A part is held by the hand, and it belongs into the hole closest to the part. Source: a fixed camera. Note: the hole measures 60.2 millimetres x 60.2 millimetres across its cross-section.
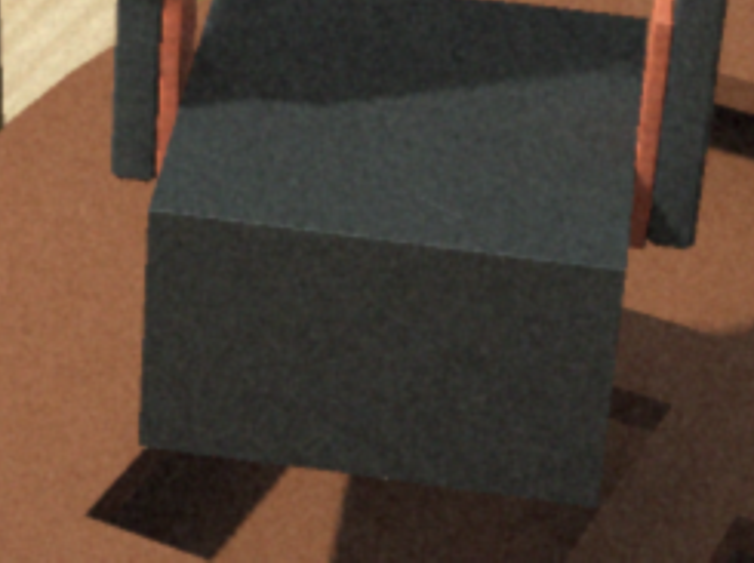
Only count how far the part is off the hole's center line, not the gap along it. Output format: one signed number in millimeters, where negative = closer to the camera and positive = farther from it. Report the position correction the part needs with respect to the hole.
-1.9

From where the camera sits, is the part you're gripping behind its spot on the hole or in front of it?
Behind

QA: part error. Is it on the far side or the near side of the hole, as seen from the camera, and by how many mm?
Far side, 1.9 mm

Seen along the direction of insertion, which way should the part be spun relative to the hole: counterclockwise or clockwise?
It should be spun clockwise.

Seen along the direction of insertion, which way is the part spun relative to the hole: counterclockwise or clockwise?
It's spun counterclockwise.

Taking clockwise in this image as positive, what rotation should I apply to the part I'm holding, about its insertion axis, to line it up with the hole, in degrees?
+20°

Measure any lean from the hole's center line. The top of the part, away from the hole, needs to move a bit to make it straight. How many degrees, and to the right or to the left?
2° to the left
